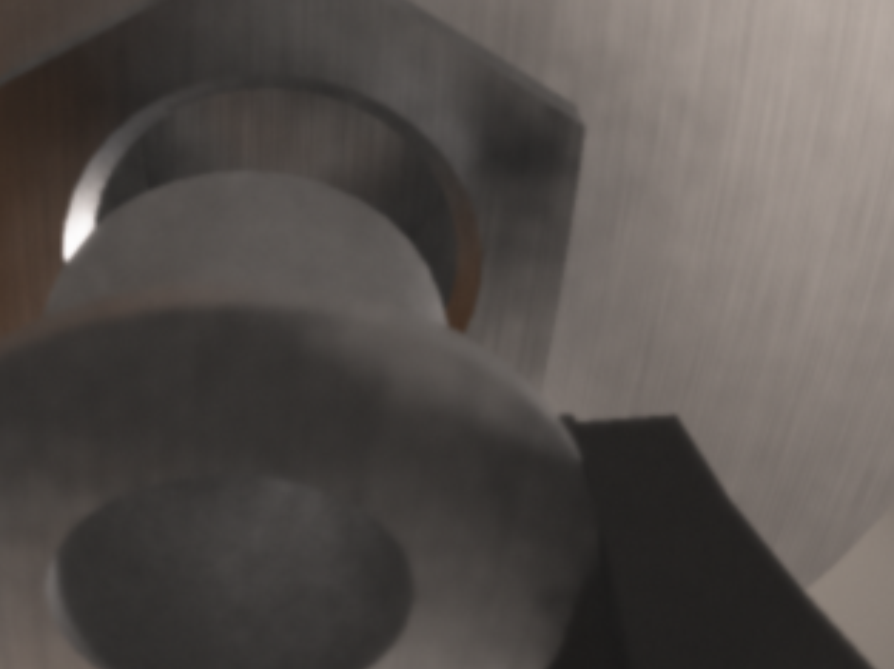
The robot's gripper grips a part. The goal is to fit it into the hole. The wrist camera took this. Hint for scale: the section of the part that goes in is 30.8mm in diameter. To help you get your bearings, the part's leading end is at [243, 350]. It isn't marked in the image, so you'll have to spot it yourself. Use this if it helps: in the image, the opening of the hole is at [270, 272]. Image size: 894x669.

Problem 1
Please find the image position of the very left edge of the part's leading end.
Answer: [46, 318]
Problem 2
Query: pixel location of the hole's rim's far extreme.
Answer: [237, 416]
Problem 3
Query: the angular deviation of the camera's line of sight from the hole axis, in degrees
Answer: 30 deg
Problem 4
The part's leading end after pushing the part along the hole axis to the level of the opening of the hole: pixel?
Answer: [262, 267]
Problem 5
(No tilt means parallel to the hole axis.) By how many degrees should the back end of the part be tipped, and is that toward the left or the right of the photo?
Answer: 6°, toward the left.
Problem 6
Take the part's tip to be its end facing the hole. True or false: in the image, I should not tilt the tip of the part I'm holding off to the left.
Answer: True
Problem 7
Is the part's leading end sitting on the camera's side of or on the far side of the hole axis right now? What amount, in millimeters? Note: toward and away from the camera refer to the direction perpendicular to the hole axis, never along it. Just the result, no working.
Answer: 0 mm
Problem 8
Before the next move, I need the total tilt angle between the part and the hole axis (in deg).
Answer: 6 deg
